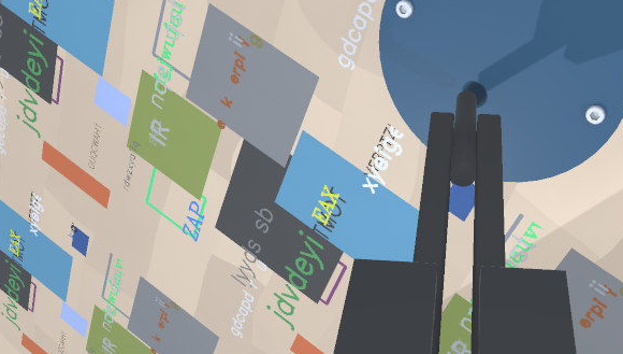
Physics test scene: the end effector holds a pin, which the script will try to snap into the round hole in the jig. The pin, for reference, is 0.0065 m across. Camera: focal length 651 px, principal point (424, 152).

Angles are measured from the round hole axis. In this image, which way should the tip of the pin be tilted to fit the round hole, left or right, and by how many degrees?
Right, 20 degrees

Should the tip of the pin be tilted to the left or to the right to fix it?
The tip should be tilted to the right.
